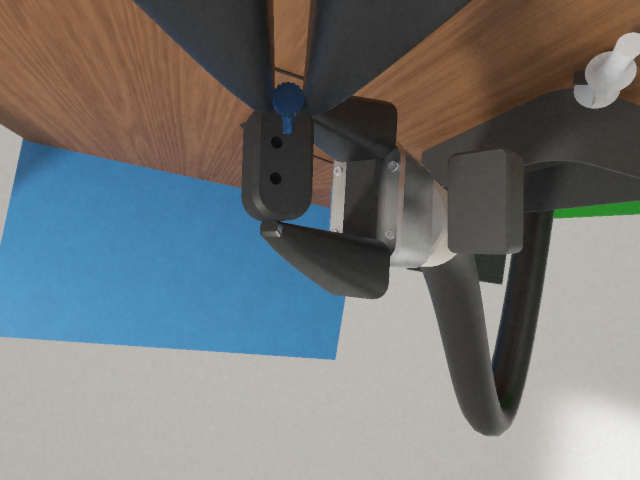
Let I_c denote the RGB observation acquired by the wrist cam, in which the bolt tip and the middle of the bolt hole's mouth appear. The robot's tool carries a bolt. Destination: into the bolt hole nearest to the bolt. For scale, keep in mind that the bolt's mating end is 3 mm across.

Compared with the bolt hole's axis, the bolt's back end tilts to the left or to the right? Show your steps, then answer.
Tip at [287, 129]
20 mm back along its center line: [288, 104]
If it were straight, that would be at [314, 107]
The difference has a component of 25.3 px to the left
At about 4.01 px/mm, that's 25.3 / 4.01 = 6.3 mm
Its back end leans asin(6.3 / 20) = 18° that way, so its tip points to the right
Answer: Left
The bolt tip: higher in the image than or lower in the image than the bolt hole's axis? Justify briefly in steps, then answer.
Tip at [287, 129], bolt hole at [276, 142]
Gap along the axis ≈ 10.2 mm
Pushed straight in, it lands at [276, 138]
Its miss has a component of 4.3 px toward the top of the picture
Scale that way ≈ 3.21 px/mm
Offset = 4.3 / 3.21 = 1.3 mm
Answer: Higher
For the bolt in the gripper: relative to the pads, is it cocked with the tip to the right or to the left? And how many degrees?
0°
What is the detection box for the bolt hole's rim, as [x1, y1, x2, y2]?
[271, 136, 282, 148]
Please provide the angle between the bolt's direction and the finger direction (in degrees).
11
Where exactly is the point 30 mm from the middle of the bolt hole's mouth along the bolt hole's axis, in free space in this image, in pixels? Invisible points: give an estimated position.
[314, 113]
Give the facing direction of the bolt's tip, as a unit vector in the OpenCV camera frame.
[-0.10, -0.01, 1.00]
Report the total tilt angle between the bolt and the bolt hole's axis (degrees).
18
